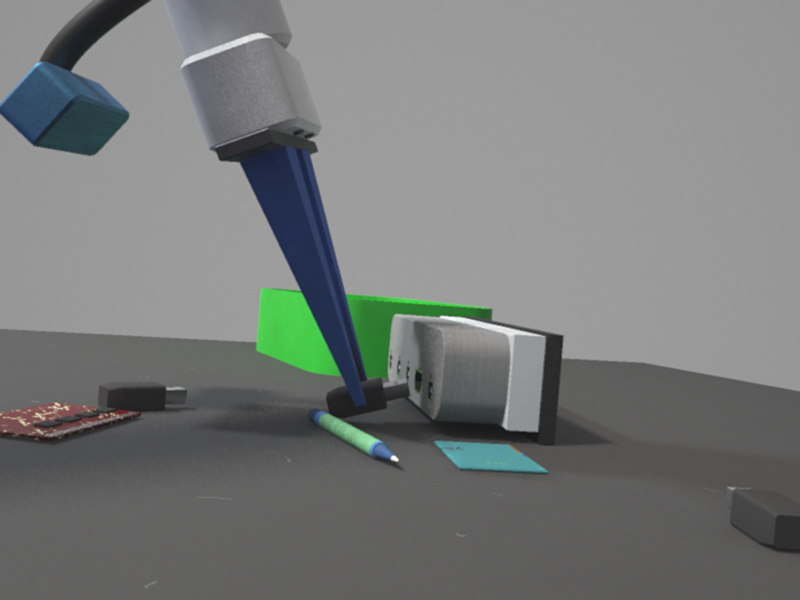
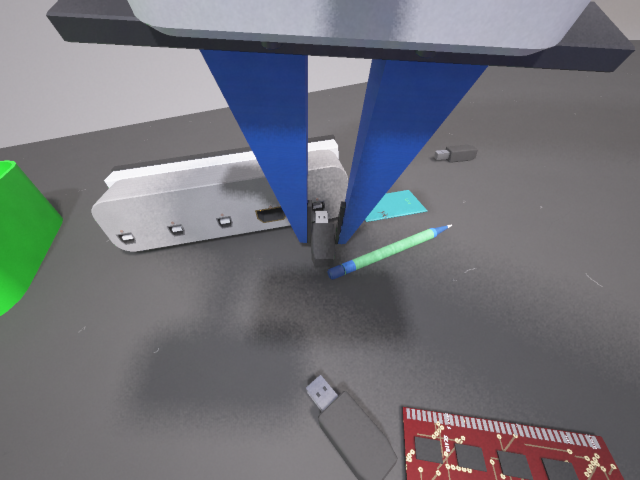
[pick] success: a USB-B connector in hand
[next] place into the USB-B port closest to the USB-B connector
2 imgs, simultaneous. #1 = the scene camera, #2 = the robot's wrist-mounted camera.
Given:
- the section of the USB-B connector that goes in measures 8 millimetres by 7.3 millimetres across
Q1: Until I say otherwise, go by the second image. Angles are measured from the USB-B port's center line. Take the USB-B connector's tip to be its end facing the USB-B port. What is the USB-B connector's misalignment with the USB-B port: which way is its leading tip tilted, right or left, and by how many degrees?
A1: Right, 10.8 degrees
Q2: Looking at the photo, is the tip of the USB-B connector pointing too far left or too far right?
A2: It's pointing too far right.
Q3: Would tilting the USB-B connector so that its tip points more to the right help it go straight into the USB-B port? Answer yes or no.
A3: no
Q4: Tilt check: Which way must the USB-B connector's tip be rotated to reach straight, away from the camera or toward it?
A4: The tip must be rotated 15.7° away from the camera.
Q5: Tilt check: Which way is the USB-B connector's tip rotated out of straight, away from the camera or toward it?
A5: The tip is rotated 15.7° toward the camera.
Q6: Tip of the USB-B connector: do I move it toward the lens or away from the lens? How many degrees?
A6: Away from the lens, 15.7°
